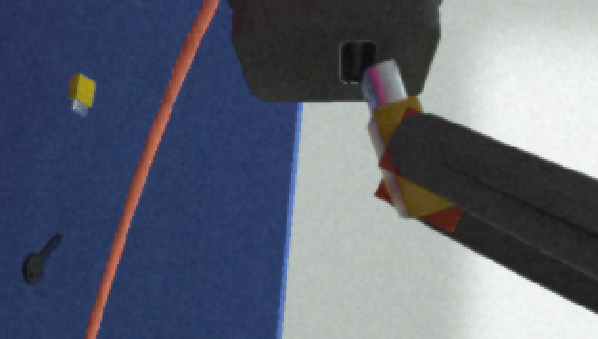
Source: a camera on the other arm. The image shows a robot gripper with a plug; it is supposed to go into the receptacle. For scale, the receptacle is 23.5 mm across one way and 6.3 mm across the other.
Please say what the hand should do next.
Tilt the plug's tail end 16° to the left and 10° toward the viewer, pivoting on its leading end. Move the plug 3.7 mm to the left. Then push it straight in.
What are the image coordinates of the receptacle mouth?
(357, 63)
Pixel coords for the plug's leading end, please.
(377, 74)
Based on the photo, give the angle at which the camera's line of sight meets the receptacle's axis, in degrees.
70
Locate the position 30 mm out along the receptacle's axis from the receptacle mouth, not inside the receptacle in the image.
(361, 216)
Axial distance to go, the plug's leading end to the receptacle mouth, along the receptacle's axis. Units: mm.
2.4 mm
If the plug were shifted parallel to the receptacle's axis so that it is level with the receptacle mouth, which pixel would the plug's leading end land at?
(376, 62)
